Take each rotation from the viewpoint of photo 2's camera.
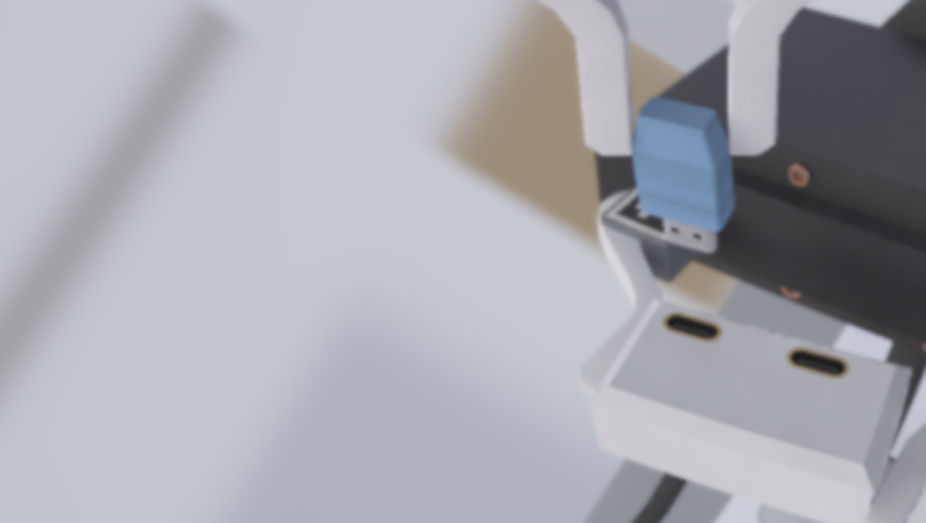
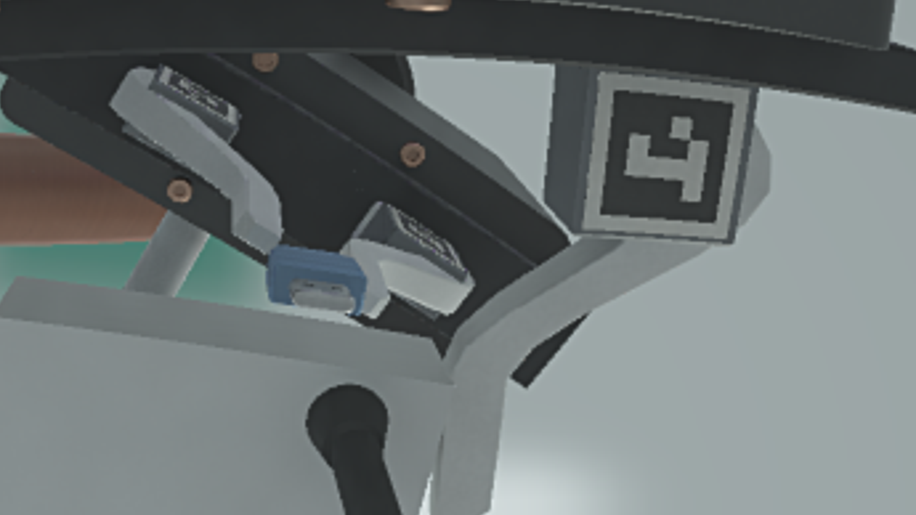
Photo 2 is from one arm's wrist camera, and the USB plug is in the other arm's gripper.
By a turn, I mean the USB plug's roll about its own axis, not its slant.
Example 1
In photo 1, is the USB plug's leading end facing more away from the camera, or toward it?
Away
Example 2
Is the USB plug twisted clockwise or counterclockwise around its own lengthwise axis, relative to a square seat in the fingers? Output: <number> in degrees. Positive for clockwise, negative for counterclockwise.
-24
